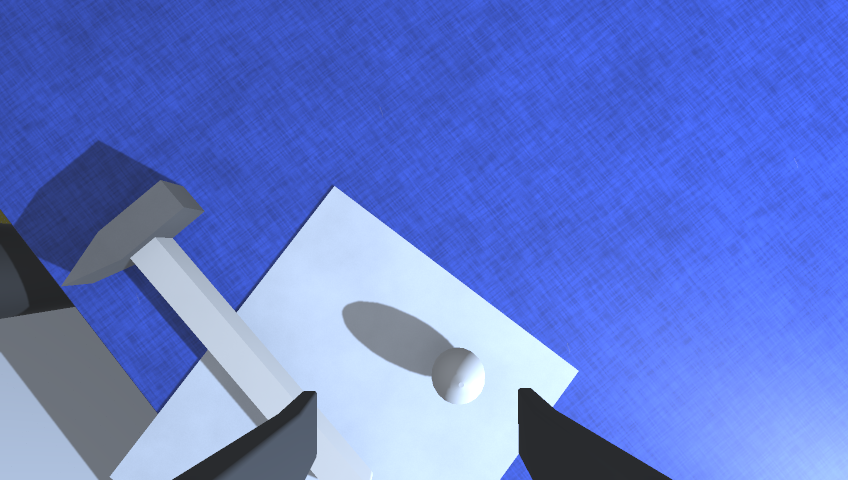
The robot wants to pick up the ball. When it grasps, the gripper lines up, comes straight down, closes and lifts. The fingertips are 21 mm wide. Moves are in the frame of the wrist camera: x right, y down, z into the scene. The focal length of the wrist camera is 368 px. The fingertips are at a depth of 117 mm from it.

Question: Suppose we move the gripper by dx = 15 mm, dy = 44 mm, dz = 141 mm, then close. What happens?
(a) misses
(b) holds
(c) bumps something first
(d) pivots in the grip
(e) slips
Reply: b

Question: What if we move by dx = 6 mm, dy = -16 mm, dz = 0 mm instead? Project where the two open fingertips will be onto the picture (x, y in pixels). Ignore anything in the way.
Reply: (334, 374) and (535, 371)

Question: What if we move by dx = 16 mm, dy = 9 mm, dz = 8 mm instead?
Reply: (372, 439) and (559, 436)

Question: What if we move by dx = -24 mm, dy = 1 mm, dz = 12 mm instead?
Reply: (257, 411) and (441, 408)

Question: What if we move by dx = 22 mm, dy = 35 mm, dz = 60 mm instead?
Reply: (399, 435) and (532, 433)

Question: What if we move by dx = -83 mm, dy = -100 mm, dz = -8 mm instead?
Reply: (26, 98) and (245, 98)

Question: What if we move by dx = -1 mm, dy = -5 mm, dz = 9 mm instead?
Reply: (321, 397) and (508, 394)

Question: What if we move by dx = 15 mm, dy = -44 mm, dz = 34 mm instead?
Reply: (378, 275) and (533, 274)

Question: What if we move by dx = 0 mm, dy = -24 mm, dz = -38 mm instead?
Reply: (263, 403) and (564, 399)
